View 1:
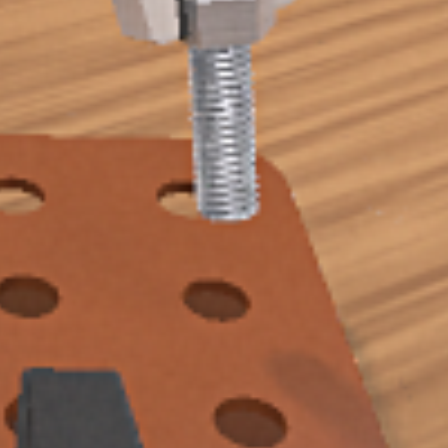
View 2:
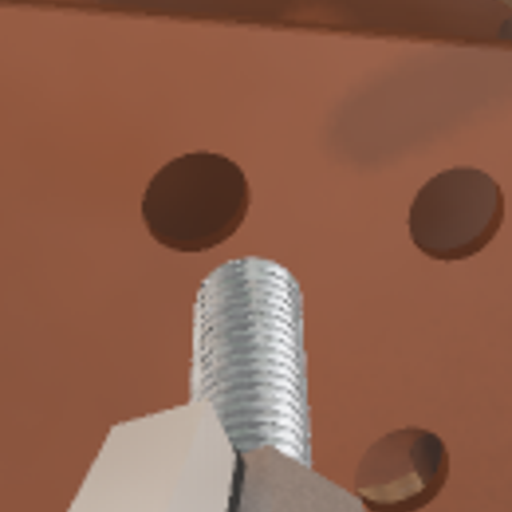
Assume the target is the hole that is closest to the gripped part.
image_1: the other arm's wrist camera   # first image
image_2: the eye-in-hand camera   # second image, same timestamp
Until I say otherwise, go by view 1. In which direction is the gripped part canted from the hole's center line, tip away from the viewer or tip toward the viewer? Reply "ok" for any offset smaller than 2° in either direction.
toward
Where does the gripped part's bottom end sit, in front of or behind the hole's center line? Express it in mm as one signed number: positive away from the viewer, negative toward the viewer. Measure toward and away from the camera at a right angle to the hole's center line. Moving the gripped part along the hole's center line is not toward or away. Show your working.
View 1: tip at [227, 209], hole at [216, 299]
View 2: tip at [248, 299], hole at [196, 202]
Let g be the gap along the axis, d the offset away from view 1's camera, and s the offset to the right in view 1
s ≈ -0.1 mm
In view 1 it looks 14.3 mm out along the axis: 0.8 g + 0.6 d = 14.3
In view 2 it looks 10.1 mm out along the axis: 0.46 g - 0.59 d - 0.66 s = 10.1
Solving: g = 19.3 mm, d = -1.9 mm
Answer: -1.9
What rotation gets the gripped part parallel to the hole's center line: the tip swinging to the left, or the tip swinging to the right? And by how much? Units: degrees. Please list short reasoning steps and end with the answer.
Tip at [227, 209]
30 mm back along its center line: [218, 34]
If it were straight, that would be at [247, 47]
The difference has a component of 31.1 px to the left
At about 6.63 px/mm, that's 31.1 / 6.63 = 4.7 mm
Its rear end leans asin(4.7 / 30) = 9° that way, so its tip points to the right
Answer: 9° left
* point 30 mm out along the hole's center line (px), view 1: [235, 147]
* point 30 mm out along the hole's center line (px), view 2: [252, 354]
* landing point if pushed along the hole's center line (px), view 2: [212, 207]
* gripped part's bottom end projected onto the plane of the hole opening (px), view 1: [214, 306]
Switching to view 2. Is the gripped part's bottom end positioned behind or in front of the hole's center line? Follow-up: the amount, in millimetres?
1.3 mm behind
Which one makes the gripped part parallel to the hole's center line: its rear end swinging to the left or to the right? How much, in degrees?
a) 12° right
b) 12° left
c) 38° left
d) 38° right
a
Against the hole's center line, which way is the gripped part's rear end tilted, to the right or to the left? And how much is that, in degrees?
12° left
